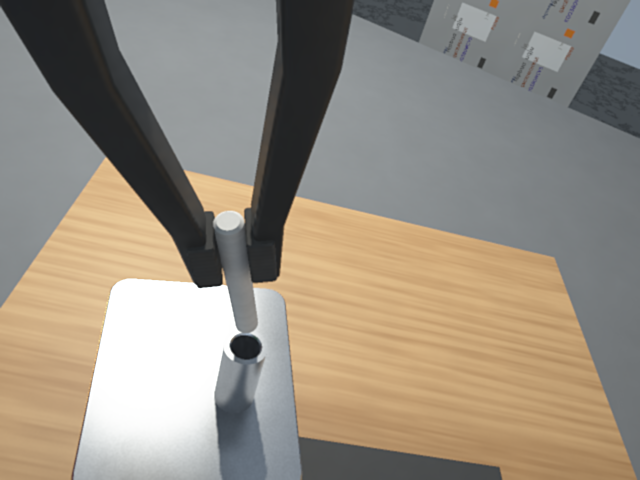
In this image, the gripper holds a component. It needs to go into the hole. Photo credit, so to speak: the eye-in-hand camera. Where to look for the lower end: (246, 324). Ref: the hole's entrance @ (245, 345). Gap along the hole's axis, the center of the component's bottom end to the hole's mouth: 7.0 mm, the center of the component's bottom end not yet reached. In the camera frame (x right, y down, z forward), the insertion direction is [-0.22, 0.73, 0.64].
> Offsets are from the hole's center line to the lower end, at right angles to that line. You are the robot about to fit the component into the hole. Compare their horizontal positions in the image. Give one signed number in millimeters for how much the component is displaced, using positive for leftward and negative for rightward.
+1.4 mm
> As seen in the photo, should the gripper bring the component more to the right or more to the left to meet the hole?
It should bring it more to the right.
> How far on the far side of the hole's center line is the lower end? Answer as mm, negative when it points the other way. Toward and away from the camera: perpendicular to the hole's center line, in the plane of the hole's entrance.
3.9
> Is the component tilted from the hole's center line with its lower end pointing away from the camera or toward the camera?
Away
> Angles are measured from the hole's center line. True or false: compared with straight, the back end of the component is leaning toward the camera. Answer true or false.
true
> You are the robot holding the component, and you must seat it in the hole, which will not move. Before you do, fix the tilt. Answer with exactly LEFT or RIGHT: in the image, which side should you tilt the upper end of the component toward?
RIGHT
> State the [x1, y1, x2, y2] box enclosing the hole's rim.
[230, 333, 260, 358]
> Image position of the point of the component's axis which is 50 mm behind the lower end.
(231, 240)
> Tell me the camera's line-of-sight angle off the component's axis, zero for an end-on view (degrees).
28°
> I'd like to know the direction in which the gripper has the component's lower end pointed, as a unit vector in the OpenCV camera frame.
[-0.01, 0.59, 0.81]
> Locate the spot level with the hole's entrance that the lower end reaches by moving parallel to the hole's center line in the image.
(243, 336)
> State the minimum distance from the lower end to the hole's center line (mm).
4.1 mm
